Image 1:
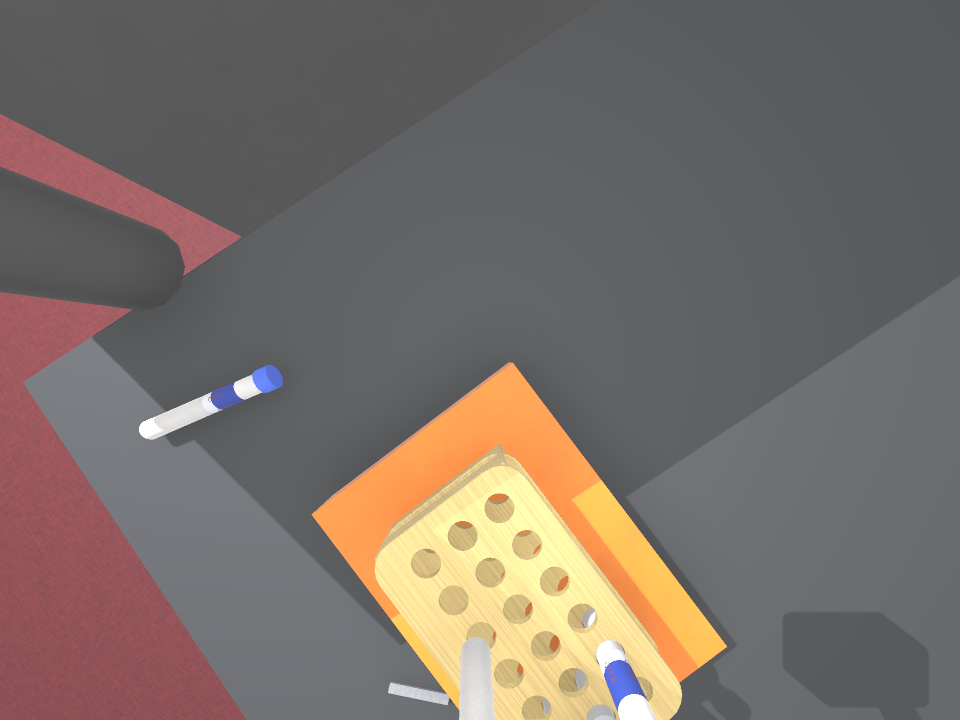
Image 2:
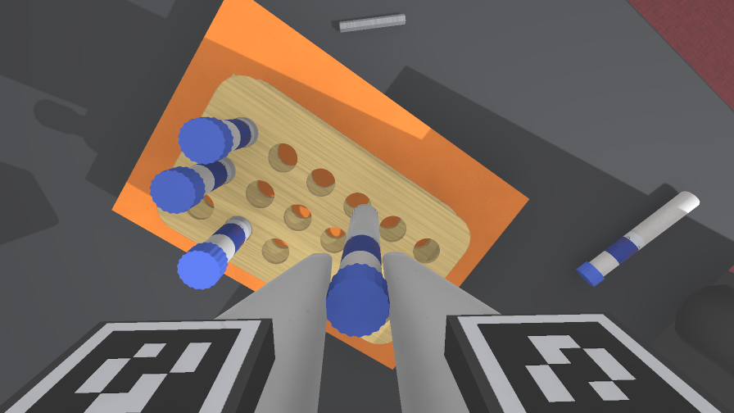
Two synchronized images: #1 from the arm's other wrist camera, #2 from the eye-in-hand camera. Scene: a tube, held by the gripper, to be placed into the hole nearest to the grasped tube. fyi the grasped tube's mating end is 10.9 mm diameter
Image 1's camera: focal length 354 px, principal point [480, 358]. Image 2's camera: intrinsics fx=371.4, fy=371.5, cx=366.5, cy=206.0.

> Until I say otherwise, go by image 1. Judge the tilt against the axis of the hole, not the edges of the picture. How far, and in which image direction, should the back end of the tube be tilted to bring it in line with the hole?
2° to the left
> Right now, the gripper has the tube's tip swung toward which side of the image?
Left
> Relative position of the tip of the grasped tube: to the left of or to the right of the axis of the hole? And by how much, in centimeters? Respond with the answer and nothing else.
0.23 cm left
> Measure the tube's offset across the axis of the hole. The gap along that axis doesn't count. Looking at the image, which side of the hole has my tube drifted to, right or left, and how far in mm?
Left, 2.3 mm
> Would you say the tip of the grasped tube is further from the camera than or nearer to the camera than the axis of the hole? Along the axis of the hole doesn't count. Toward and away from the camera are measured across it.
Nearer
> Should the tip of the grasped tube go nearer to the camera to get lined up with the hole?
No
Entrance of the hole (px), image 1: [481, 637]
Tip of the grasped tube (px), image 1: [475, 649]
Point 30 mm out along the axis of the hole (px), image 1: [481, 711]
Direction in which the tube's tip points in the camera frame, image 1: [-0.04, -0.05, 1.00]
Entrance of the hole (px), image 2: [357, 206]
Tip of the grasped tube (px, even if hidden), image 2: [365, 216]
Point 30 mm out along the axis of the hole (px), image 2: [358, 228]
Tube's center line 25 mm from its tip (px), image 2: [363, 235]
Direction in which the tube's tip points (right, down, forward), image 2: [0.02, -0.23, 0.97]
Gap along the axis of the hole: 0.93 cm
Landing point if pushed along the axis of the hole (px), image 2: [364, 210]
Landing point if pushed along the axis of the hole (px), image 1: [475, 630]
